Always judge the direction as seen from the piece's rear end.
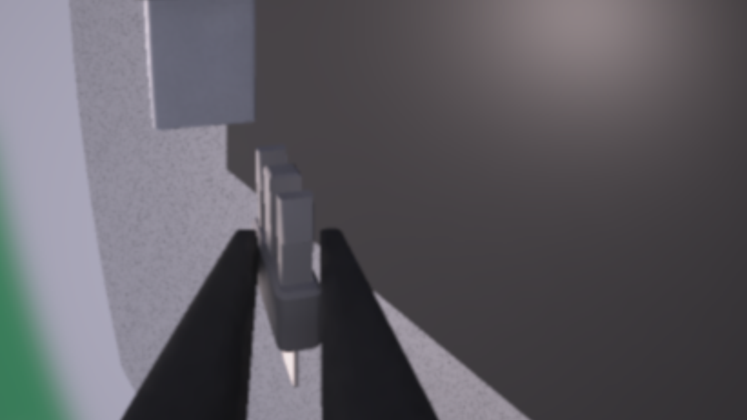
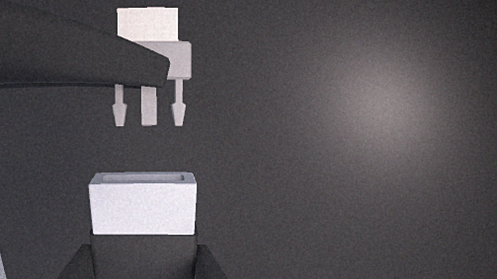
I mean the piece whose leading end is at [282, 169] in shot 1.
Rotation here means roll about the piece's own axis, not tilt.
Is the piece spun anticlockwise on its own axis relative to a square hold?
no
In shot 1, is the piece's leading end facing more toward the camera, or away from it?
toward
